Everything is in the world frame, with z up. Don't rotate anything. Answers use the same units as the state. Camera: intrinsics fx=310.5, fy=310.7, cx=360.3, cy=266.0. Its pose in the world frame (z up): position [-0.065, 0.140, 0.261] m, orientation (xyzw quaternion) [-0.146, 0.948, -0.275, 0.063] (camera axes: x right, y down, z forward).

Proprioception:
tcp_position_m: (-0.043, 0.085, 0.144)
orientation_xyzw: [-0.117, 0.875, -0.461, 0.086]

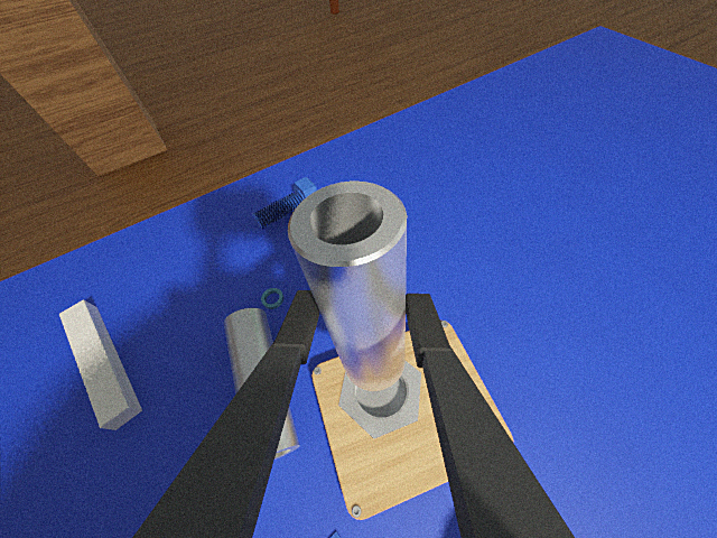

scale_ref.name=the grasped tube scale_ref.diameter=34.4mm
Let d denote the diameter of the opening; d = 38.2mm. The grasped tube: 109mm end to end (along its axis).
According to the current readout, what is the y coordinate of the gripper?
0.085

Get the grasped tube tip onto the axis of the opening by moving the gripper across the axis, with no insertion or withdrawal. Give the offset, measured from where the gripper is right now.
(-0.005, 0.001, 0.000)
